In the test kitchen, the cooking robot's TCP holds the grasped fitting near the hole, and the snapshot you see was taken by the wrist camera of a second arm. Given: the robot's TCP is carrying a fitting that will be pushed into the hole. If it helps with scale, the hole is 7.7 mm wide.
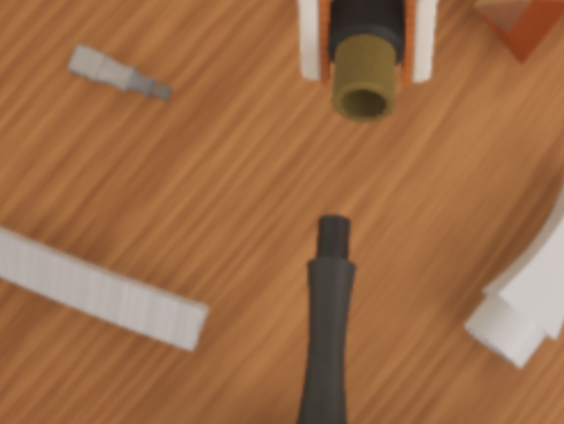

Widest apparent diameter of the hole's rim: 46 px
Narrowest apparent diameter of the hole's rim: 29 px
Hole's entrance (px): (363, 104)
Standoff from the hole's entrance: 1.1 mm
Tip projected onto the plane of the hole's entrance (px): (334, 215)
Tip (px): (334, 220)
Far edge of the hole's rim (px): (362, 118)
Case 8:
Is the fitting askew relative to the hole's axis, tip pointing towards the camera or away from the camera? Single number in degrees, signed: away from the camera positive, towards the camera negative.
-7
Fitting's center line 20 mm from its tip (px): (328, 313)
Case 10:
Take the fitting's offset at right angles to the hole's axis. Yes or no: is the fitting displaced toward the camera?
No
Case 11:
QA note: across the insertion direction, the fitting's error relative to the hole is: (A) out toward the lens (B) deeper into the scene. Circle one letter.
B
